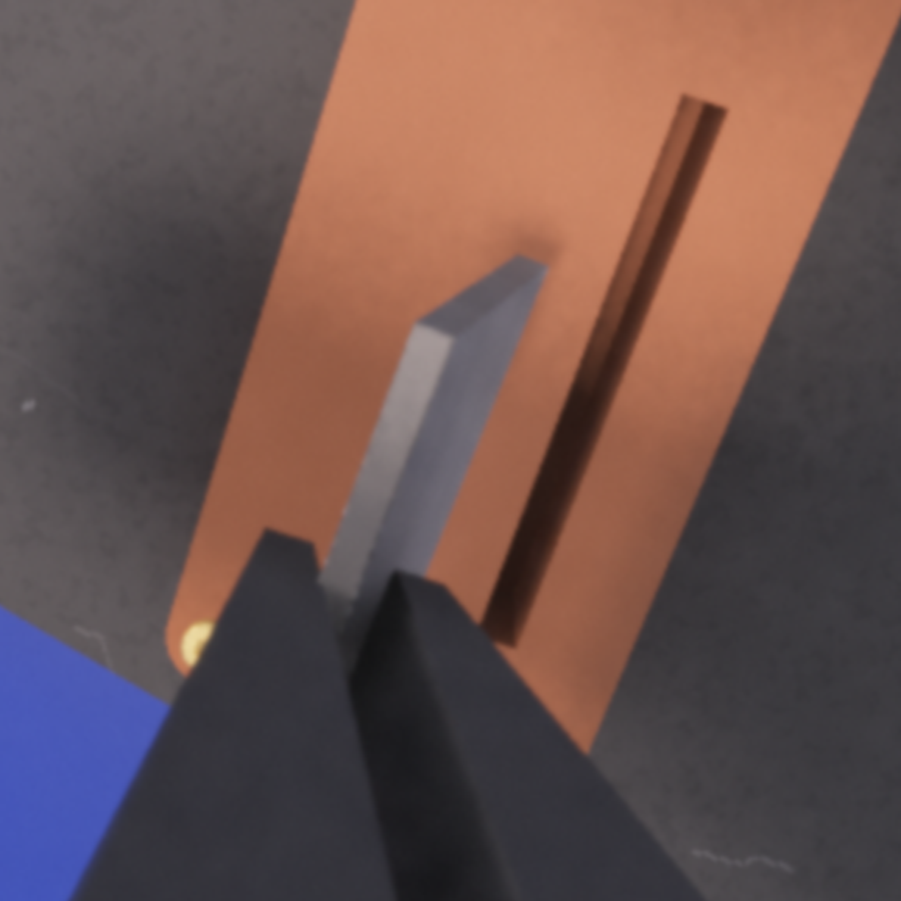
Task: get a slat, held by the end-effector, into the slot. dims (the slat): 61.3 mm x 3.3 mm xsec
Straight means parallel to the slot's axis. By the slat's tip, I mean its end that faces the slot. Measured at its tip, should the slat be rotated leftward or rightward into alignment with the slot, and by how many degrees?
Leftward, 10.5°
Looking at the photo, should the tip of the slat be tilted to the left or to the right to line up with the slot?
To the left.
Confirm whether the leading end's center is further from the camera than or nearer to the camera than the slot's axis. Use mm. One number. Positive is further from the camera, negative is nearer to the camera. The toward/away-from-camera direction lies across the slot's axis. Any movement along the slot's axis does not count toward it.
10.8
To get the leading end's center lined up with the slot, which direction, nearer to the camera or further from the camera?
nearer
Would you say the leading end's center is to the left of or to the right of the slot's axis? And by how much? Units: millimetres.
18.8 mm left
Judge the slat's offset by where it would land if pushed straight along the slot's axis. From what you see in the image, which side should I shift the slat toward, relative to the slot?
The right
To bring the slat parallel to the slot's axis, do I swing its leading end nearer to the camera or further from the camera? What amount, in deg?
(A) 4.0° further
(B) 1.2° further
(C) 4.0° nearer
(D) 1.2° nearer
C
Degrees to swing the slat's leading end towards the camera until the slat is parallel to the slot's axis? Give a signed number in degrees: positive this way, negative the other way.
4.0
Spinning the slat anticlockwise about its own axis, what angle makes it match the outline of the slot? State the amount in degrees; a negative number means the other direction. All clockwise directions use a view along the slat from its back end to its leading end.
1.7
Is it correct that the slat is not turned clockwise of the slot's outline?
No
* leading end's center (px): (424, 536)
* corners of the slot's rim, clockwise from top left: (682, 93), (729, 108), (515, 649), (474, 636)
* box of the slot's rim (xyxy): [474, 93, 729, 649]
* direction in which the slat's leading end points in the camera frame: [0.30, -0.31, 0.90]
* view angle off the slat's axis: 19.6°
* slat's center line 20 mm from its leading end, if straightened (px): (417, 603)
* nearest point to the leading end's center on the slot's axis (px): (602, 423)
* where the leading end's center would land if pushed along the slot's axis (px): (428, 496)
